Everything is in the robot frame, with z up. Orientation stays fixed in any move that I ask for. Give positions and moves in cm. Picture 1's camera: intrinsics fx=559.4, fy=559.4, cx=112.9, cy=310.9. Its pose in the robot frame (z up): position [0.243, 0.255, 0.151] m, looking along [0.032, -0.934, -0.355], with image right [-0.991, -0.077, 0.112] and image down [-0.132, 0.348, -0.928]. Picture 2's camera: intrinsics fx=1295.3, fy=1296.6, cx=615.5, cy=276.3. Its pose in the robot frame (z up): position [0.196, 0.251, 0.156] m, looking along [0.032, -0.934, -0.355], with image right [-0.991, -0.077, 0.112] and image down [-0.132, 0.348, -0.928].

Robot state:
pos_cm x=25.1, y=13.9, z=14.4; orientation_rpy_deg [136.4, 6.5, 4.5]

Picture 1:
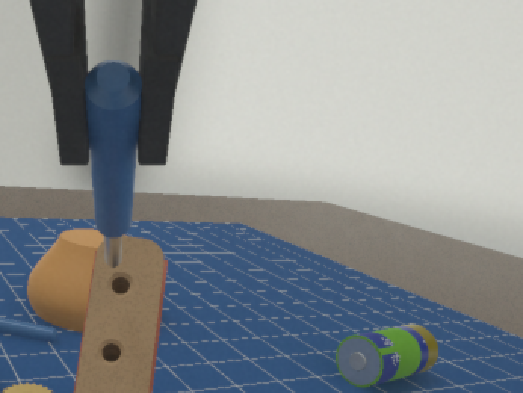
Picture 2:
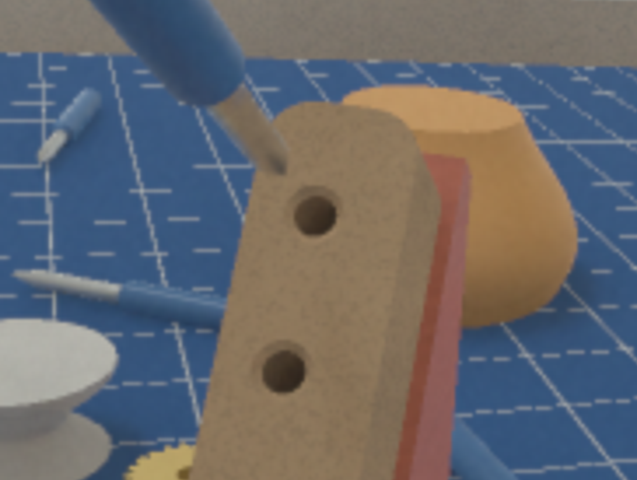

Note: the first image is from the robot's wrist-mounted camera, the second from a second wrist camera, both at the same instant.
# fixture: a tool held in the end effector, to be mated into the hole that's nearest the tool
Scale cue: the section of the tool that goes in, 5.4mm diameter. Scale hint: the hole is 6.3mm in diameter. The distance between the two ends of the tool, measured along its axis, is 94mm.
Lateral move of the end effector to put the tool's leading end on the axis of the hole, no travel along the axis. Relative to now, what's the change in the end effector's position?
x=-0.3, y=0.2, z=-0.2
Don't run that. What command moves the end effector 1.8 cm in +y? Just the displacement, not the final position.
x=0.0, y=1.8, z=0.0
